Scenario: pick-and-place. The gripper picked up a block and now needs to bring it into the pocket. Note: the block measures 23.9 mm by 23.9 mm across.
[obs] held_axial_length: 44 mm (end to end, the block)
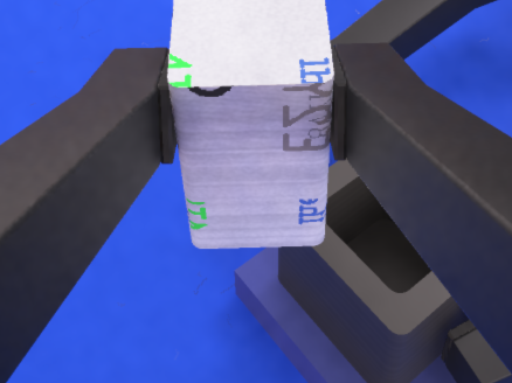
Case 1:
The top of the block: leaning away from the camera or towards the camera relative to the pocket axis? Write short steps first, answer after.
If it were straight, the block would be seen about 35° from end-on
It's seen about 34° from end-on
Its top leans 35 - 34 = 1° towards the camera, so its tip points away from the camera
=> Towards
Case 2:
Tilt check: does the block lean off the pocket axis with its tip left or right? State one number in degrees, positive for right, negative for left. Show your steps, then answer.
Tip at (256, 189)
30 mm back along its center line: (252, 84)
If it were straight, that would be at (254, 80)
The difference has a component of 1.9 px left
At about 6.06 px/mm, that's 1.9 / 6.06 = 0.3 mm
Its top leans asin(0.3 / 30) = 1° that way, so its tip points right
=> 1
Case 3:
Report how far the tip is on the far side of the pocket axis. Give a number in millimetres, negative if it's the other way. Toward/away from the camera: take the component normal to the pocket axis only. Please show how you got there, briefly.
Tip at (256, 189), pocket at (397, 217)
Gap along the axis ≈ 17.9 mm
Pushed straight in, it lands at (257, 242)
Its miss has a component of 41.0 px towards the camera
Scale that way ≈ 4.3 px/mm
Offset = 41.0 / 4.3 = 9.5 mm
=> -9.5
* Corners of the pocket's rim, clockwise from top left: (311, 209), (395, 149), (484, 226), (399, 298)
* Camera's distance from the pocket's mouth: 17.6 cm
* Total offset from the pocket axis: 29.5 mm
